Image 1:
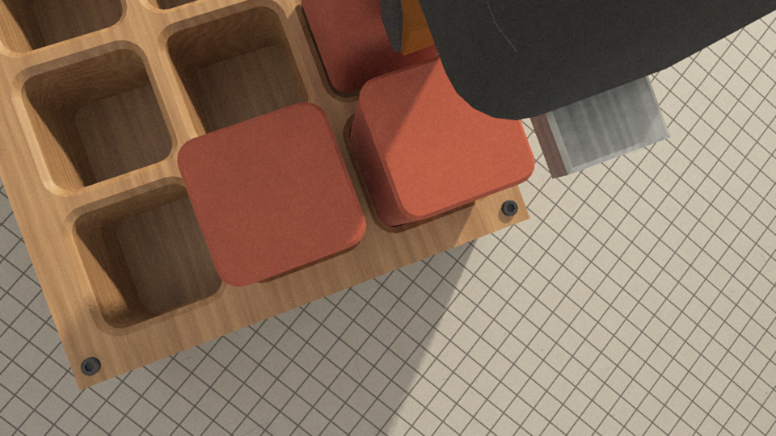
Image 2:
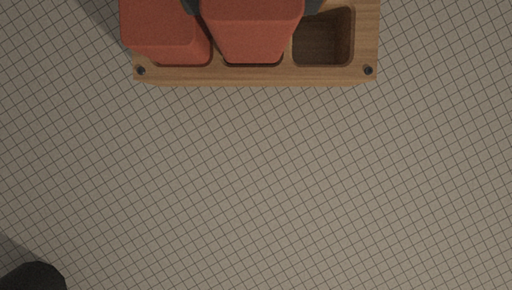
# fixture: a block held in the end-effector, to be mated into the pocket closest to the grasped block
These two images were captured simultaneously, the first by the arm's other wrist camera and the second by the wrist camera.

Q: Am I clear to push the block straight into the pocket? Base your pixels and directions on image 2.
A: Yes. It's lined up and straight, so slide it straight in.
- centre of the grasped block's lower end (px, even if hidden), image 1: (369, 27)
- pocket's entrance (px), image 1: (370, 28)
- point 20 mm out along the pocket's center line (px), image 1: (375, 2)
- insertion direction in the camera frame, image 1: [-0.12, 0.04, 0.99]
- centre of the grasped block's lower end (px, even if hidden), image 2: (251, 33)
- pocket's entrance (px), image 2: (251, 33)
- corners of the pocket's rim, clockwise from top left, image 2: (221, 2), (281, 2), (280, 64), (222, 64)
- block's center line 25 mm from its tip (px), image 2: (251, 21)
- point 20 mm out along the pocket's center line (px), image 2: (251, 24)
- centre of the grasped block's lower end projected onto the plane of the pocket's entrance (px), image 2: (251, 33)
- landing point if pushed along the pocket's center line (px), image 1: (369, 27)
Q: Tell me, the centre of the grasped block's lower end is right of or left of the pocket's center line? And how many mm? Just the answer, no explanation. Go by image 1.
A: 0.2 mm left
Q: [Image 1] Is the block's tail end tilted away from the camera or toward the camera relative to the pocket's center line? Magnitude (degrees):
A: 0.0°
